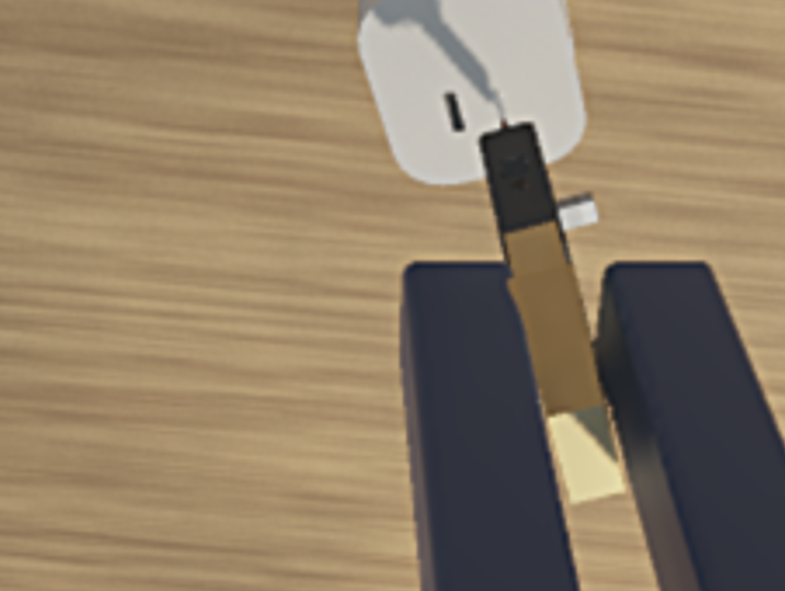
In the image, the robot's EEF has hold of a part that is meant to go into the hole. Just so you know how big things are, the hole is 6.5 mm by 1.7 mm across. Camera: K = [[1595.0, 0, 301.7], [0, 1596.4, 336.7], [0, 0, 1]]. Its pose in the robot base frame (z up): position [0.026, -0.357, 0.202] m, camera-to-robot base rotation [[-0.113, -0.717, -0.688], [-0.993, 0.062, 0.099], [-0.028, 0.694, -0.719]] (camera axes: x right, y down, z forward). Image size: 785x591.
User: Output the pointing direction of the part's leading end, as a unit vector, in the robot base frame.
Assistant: [-0.06, 0.07, -1.00]

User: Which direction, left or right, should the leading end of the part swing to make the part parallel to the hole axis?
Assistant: right

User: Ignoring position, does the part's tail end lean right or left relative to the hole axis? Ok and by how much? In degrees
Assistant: right, 4°

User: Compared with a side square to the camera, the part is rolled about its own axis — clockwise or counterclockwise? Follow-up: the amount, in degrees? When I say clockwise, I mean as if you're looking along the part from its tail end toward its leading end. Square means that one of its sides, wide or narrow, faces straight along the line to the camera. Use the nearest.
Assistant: counterclockwise, 1°

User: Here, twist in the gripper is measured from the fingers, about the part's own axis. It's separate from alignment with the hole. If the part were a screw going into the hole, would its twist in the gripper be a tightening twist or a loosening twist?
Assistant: It would be a loosening twist of 17 degrees.

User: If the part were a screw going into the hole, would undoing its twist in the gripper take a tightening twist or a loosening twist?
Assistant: It would take a tightening twist of 17 degrees.

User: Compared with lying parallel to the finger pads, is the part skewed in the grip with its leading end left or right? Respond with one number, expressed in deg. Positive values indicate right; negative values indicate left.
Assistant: -2

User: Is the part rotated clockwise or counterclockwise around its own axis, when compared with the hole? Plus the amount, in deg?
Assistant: 0°

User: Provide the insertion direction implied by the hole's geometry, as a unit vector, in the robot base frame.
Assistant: [0.00, 0.00, -1.00]

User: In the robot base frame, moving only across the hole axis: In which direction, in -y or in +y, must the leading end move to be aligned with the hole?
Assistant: +y
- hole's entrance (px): (454, 112)
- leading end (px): (499, 106)
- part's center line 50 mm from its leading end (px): (566, 373)
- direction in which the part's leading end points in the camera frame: [-0.04, -0.65, 0.76]
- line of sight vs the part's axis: 33°
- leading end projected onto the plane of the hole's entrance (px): (499, 98)
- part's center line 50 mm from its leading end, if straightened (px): (530, 396)
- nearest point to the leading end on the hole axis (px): (454, 120)
